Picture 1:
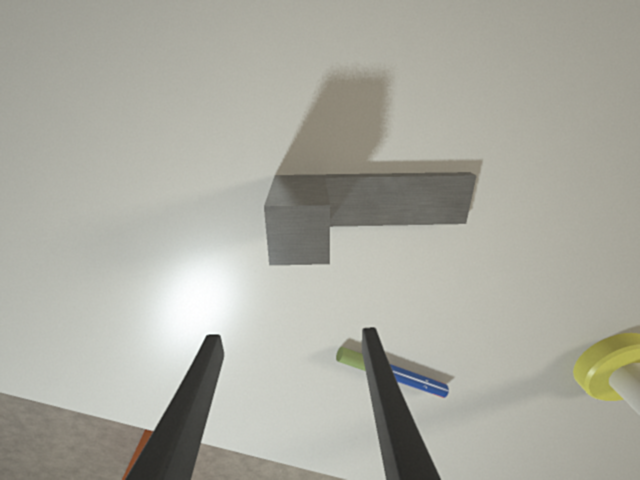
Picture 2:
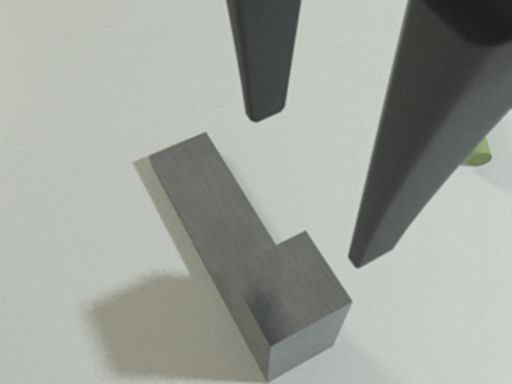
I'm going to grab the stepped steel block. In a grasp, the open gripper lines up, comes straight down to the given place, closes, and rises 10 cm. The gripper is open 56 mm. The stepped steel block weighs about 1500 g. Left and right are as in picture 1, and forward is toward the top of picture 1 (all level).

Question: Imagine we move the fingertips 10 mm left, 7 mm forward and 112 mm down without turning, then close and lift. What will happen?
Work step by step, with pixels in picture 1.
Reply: Open fingertips: [244, 219] and [323, 217]
Their height above the table: 51 mm
Way in: a finger hits the stepped steel block at [326, 237].
Answer: A finger hits the stepped steel block on the way in.
